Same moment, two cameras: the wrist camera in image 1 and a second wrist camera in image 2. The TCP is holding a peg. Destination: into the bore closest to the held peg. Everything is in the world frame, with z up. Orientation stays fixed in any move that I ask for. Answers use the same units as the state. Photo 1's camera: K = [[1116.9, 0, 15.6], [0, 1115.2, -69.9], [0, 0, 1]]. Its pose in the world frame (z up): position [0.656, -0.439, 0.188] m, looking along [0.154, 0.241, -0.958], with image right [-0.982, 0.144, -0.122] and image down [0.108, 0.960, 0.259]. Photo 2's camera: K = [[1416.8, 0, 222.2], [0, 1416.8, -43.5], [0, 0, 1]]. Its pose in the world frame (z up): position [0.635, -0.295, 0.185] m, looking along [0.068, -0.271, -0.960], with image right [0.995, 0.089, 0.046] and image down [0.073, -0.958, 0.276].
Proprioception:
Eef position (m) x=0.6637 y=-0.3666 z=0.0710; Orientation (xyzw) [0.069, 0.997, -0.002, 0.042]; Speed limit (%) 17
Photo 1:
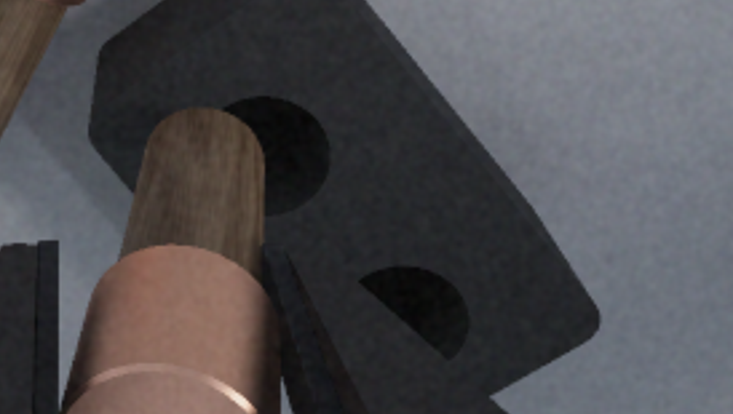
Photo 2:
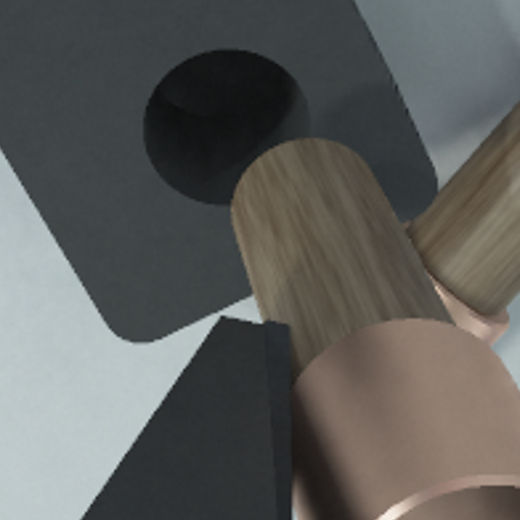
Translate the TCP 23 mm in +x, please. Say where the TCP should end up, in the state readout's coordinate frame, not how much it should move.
x=0.6867 y=-0.3666 z=0.0710
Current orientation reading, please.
[0.069, 0.997, -0.002, 0.042]
